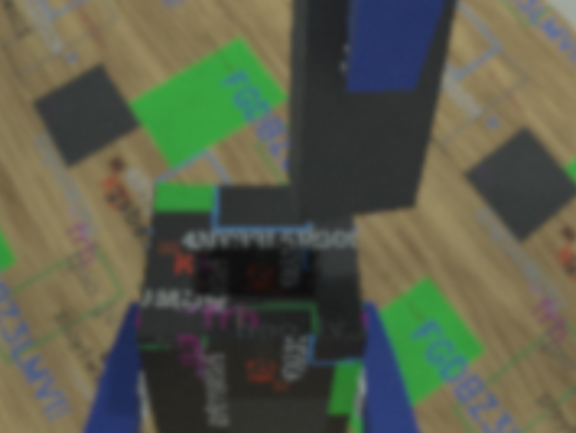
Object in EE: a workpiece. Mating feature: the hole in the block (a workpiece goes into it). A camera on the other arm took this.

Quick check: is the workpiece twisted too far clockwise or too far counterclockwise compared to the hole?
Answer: counterclockwise
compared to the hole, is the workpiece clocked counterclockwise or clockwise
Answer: counterclockwise
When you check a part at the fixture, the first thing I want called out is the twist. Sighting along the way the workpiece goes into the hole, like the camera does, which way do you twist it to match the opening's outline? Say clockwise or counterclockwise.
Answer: clockwise
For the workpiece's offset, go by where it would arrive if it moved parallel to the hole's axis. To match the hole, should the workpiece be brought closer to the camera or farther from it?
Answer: Closer
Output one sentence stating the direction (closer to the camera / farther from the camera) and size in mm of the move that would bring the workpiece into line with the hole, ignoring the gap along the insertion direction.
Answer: Move it 3.6 mm closer to the camera.
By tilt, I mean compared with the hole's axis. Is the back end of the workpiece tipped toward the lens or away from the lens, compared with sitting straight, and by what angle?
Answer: Toward the lens, 5°
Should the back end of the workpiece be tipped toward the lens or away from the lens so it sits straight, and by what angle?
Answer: Away from the lens, 5°
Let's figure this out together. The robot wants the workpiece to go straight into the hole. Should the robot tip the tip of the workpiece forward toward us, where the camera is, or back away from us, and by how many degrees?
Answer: Forward toward us, 5 degrees.
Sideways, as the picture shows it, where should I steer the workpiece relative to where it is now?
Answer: Further left
